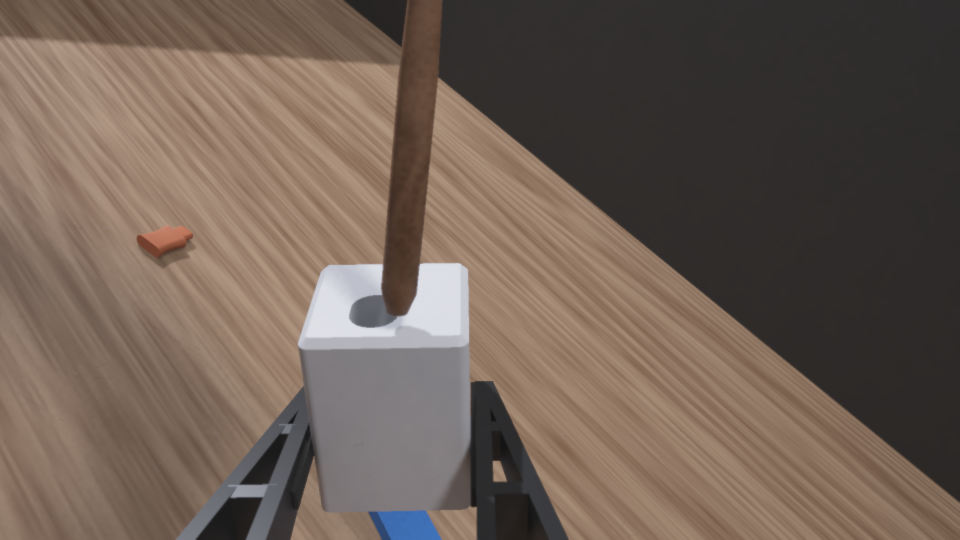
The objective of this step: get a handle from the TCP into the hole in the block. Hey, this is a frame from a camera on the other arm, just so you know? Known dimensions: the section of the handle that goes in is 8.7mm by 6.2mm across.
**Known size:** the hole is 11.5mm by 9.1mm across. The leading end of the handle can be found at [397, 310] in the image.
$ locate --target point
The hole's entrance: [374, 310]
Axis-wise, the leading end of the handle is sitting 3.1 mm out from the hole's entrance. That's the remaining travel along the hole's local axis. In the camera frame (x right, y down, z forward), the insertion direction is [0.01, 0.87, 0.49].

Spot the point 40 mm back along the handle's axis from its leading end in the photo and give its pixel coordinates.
[417, 81]
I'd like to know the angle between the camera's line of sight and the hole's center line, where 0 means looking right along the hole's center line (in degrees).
58.1°
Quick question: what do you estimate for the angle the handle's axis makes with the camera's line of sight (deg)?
67.8°
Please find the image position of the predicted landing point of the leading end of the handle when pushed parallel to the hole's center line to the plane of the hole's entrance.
[398, 325]
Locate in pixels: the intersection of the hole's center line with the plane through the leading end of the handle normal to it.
[373, 296]
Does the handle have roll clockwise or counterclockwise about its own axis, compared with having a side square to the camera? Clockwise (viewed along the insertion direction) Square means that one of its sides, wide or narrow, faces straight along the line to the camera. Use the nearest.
Counterclockwise
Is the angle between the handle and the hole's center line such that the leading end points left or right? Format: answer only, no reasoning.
Left
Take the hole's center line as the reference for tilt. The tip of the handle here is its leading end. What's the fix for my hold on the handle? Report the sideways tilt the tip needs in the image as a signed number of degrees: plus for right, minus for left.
8.5°
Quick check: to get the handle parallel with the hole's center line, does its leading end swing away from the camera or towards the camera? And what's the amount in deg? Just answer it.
Away, 9.4°
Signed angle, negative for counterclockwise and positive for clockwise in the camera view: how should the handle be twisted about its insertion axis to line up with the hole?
6.5°
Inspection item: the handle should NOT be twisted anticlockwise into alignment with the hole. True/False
True
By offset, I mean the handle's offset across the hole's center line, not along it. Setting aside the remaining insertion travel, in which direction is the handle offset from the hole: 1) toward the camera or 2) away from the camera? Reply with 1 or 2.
1
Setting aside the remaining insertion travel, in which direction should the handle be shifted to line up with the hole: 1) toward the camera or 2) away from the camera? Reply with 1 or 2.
2
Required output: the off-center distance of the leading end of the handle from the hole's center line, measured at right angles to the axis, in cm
0.68 cm
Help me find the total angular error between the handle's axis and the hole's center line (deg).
12.7°
